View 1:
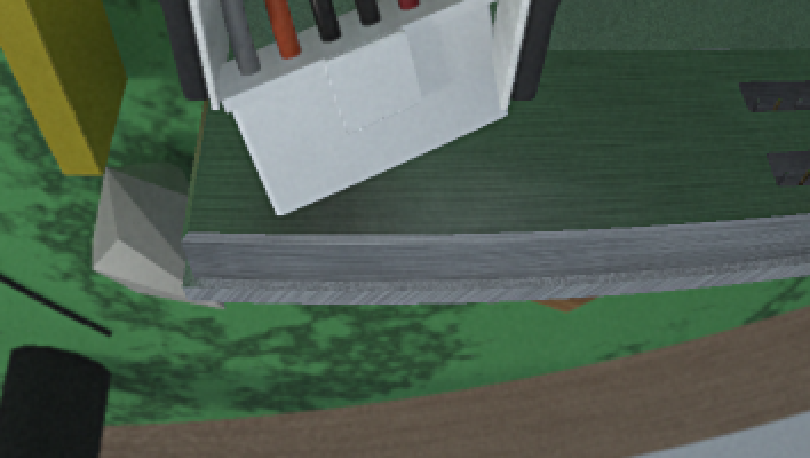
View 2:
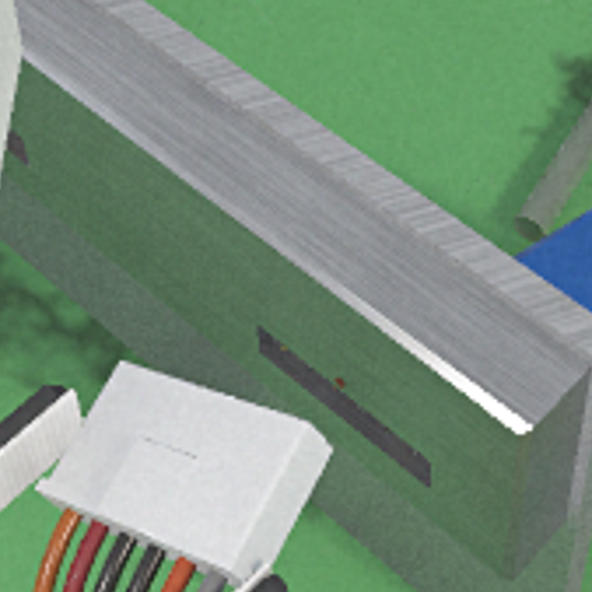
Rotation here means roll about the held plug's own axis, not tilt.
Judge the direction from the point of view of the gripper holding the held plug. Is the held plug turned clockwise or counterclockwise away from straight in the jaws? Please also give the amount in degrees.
counterclockwise, 21°
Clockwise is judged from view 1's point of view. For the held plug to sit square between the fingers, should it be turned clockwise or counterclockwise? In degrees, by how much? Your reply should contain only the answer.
clockwise, 21°
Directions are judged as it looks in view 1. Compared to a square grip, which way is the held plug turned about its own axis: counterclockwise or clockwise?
counterclockwise
